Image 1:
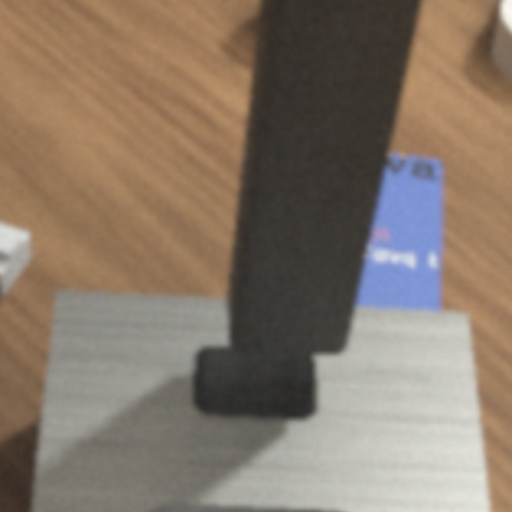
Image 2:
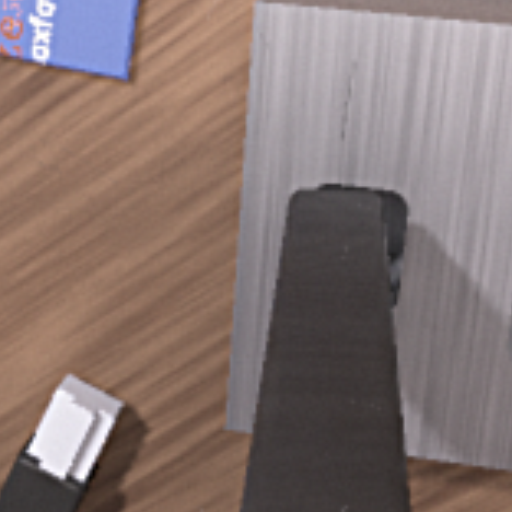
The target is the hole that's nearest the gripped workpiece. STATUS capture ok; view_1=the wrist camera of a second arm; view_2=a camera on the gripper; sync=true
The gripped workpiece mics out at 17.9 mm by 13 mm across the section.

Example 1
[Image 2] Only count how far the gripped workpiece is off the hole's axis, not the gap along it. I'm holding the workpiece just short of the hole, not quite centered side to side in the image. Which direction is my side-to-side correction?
Rightward.
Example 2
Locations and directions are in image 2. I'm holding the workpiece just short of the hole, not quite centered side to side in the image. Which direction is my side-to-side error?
Leftward.
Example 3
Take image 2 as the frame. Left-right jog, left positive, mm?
-2.7 mm
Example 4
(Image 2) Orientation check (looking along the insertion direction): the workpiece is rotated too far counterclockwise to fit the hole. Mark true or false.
True
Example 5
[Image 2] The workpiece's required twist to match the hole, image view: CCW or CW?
CW
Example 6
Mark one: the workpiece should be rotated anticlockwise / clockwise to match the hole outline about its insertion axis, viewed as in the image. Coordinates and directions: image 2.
clockwise
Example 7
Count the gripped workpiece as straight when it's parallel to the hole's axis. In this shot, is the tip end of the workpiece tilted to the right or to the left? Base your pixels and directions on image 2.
It's tilted to the left.
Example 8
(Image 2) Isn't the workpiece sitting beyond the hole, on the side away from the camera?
No
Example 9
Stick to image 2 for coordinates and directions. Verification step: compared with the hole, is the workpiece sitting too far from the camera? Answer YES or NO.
NO
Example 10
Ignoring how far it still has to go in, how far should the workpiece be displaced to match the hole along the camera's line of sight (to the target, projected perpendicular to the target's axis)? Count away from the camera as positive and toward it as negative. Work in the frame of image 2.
+3.3 mm
